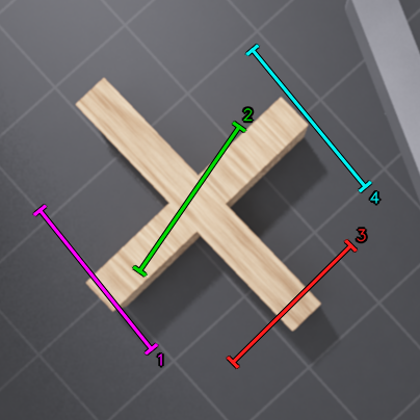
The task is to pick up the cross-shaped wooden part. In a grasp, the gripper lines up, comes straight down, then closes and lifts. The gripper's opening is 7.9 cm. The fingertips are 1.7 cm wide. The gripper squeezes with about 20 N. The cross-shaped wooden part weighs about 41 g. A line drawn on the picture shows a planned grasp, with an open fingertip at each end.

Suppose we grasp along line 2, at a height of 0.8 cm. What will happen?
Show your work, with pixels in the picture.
Open fingertips: (139, 271) and (239, 126)
Way in: a finger hits the cross-shaped wooden part at (116, 261).
Answer: A finger hits the cross-shaped wooden part on the way in.
